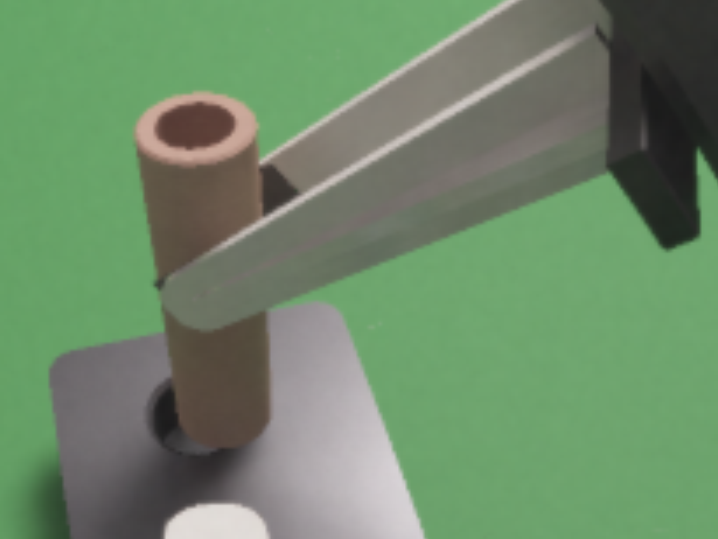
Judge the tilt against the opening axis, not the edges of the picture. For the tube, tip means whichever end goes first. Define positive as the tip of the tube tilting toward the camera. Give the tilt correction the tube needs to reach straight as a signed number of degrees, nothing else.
-4
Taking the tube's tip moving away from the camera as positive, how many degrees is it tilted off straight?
-4°
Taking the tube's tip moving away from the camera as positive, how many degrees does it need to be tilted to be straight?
4°
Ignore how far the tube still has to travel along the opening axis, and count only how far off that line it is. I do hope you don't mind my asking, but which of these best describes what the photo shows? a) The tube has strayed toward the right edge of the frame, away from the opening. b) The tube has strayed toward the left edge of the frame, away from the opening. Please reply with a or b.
a
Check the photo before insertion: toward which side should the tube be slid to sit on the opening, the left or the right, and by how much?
The left, 7.0 mm
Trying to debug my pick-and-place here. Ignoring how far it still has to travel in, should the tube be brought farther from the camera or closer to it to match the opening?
Farther
